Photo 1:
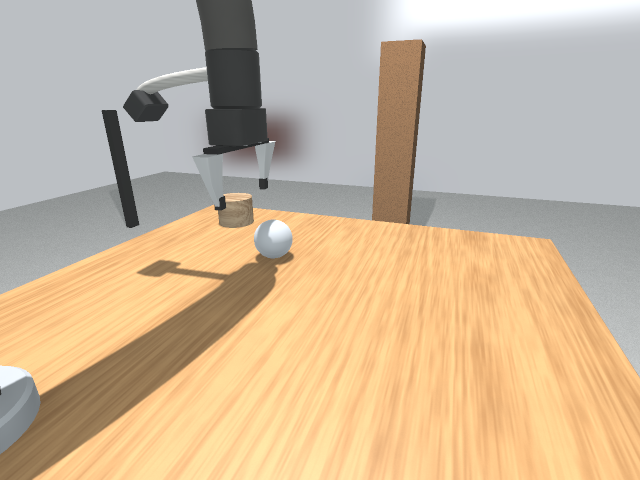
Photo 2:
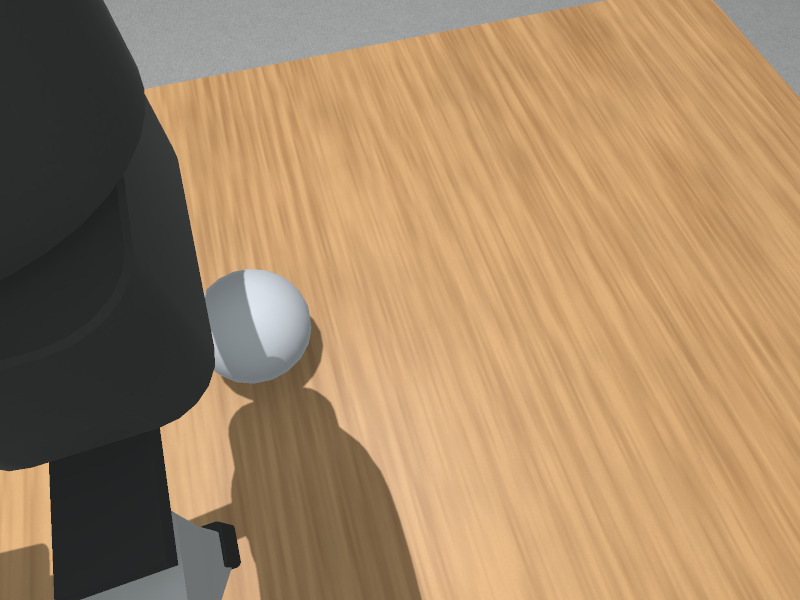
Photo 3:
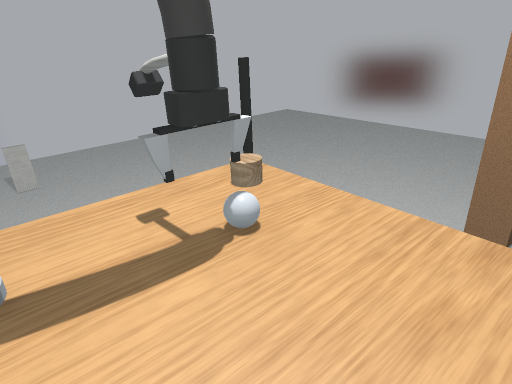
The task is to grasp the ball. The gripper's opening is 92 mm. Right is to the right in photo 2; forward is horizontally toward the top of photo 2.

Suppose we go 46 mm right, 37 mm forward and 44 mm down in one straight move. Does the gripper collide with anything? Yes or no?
No
